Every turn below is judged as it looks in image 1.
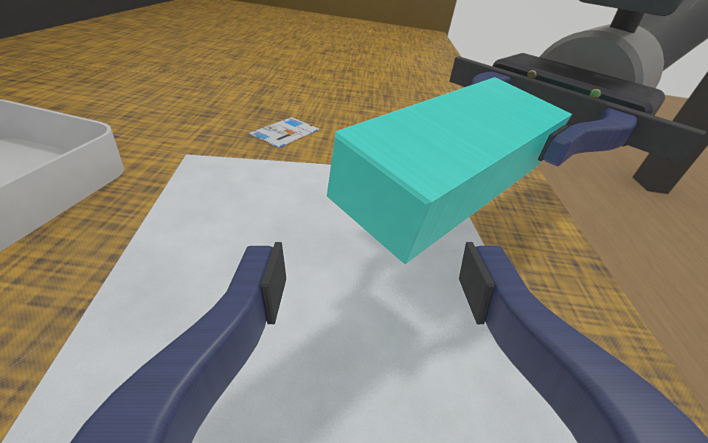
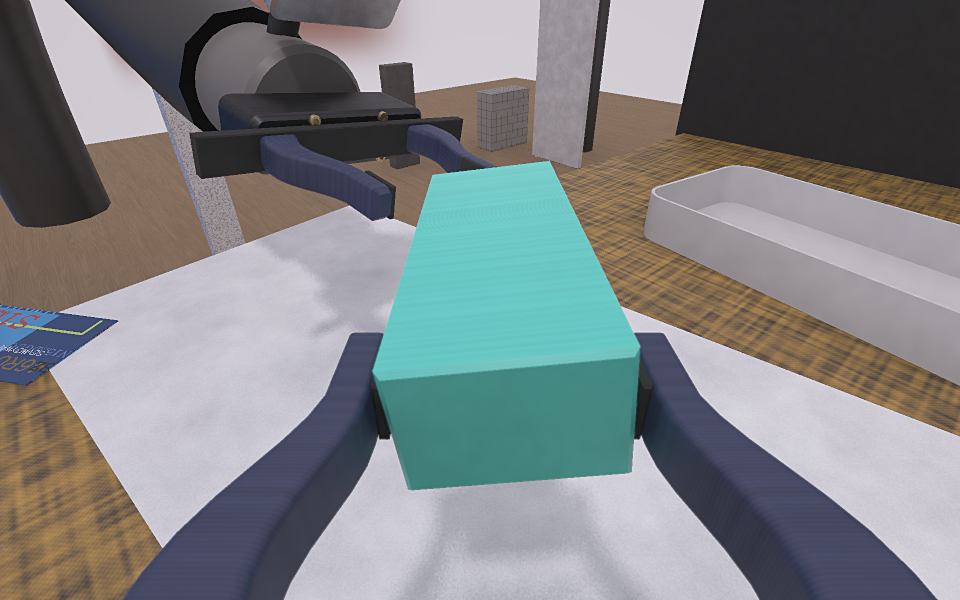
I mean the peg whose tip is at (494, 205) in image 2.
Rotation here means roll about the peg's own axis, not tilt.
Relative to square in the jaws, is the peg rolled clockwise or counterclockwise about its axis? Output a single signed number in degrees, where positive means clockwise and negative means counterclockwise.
7
